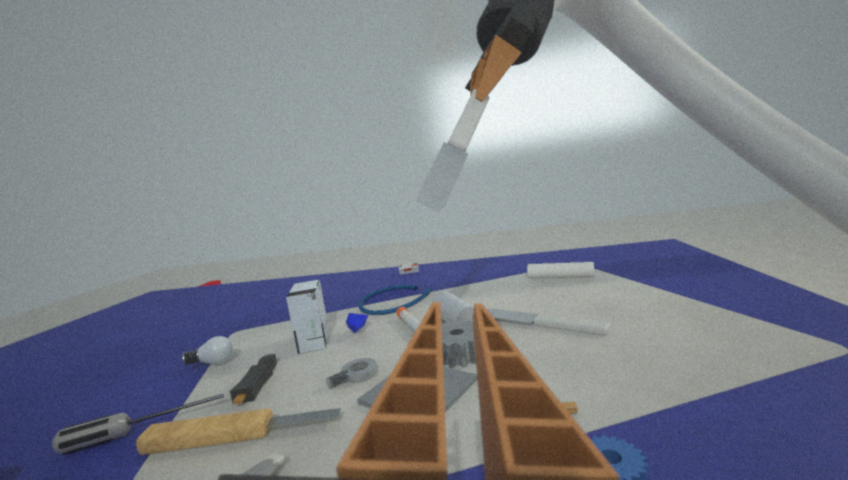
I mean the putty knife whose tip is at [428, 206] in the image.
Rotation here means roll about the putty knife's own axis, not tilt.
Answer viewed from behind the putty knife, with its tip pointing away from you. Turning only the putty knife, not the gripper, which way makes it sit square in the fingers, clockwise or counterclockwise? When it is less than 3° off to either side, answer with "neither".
Counterclockwise
